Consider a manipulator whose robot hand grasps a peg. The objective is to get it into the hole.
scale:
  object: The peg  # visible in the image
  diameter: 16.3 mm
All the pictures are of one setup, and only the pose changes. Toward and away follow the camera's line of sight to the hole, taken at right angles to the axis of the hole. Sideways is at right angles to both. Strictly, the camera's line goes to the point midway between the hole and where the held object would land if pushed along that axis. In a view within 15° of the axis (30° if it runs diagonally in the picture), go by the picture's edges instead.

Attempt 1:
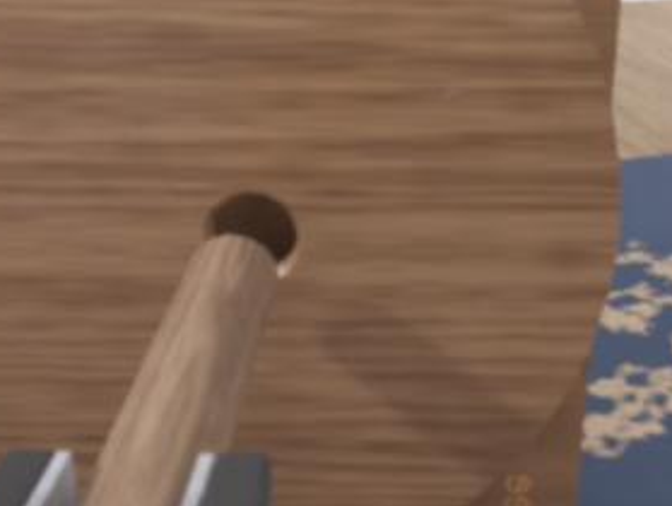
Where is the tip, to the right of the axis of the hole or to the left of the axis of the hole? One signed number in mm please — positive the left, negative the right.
0.8
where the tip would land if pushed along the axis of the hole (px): (245, 247)
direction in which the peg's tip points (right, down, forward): [0.05, -0.46, 0.89]

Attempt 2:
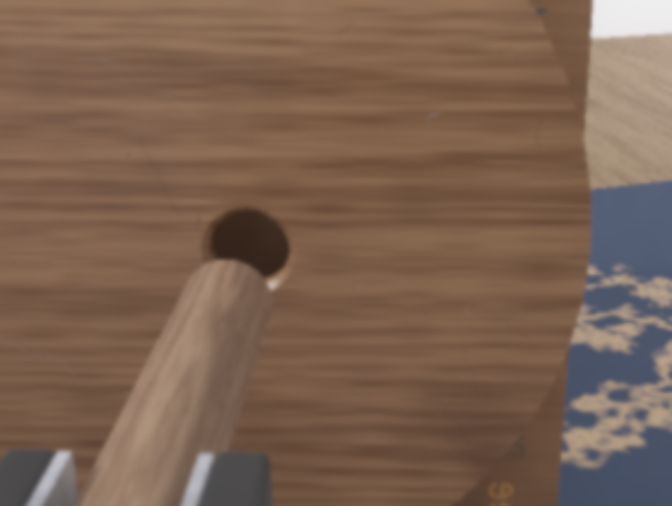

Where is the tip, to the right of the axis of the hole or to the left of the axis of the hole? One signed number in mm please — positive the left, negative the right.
0.0
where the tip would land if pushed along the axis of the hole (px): (248, 251)
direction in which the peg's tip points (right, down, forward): [0.02, -0.38, 0.92]

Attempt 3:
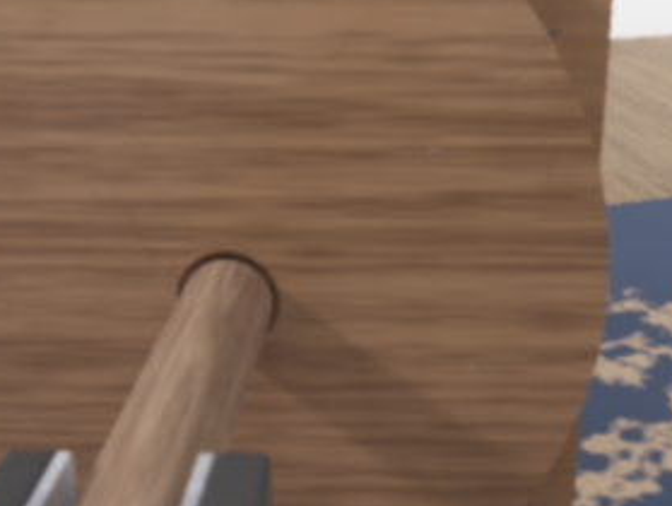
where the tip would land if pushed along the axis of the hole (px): (228, 299)
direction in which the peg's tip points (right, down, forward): [0.02, -0.38, 0.92]

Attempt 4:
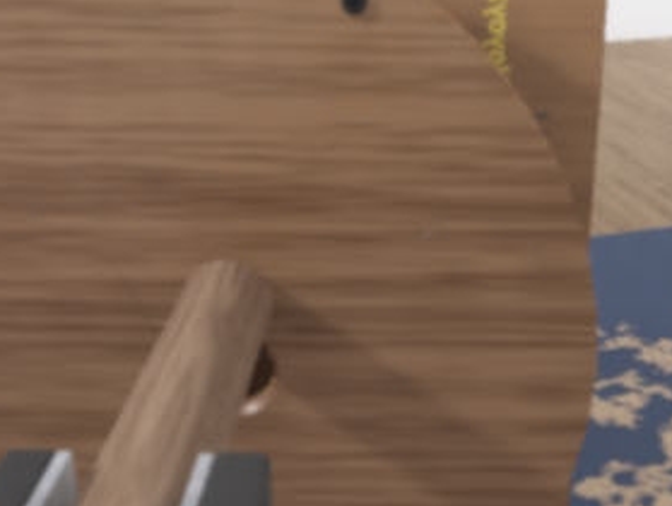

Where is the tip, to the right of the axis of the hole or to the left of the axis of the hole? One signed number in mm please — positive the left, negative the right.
4.9
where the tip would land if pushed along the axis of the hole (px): (228, 299)
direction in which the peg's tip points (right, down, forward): [0.02, -0.38, 0.92]

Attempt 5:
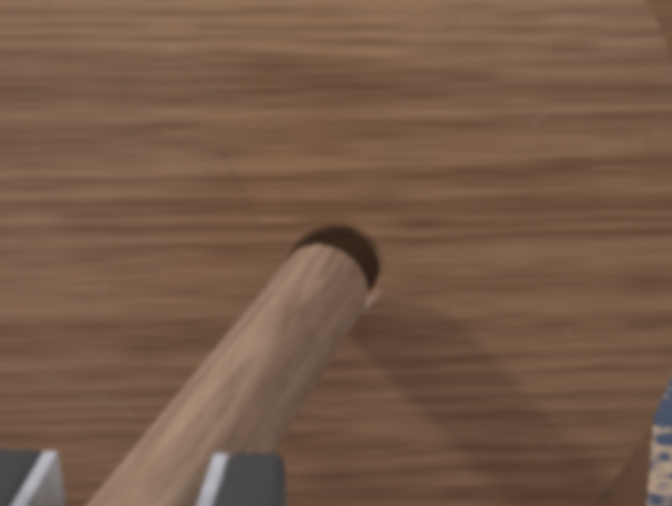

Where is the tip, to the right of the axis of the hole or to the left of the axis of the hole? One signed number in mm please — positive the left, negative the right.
2.0
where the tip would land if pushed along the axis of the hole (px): (325, 269)
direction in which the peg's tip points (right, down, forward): [0.28, -0.43, 0.86]
